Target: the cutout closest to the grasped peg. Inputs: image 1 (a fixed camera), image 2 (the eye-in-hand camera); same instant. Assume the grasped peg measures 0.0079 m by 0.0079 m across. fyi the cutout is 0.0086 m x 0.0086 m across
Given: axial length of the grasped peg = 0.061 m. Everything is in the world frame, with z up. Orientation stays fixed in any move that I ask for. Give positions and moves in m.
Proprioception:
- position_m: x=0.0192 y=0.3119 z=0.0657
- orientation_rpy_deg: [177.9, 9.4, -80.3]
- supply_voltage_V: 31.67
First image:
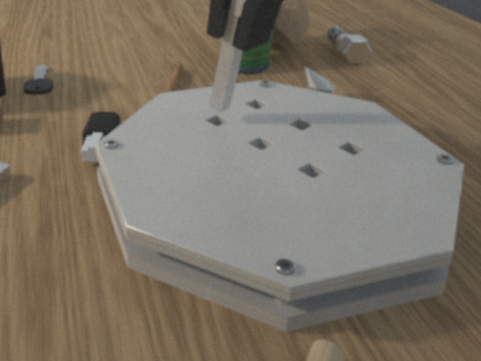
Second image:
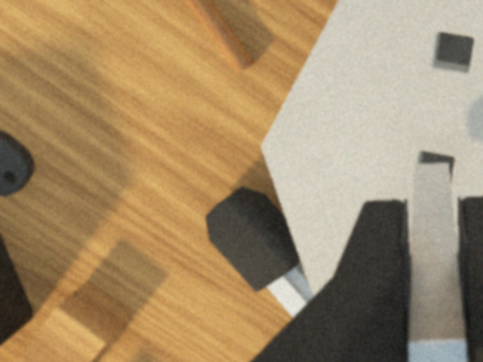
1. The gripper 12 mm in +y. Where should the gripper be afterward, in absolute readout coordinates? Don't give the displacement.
x=0.0192 y=0.3239 z=0.0657
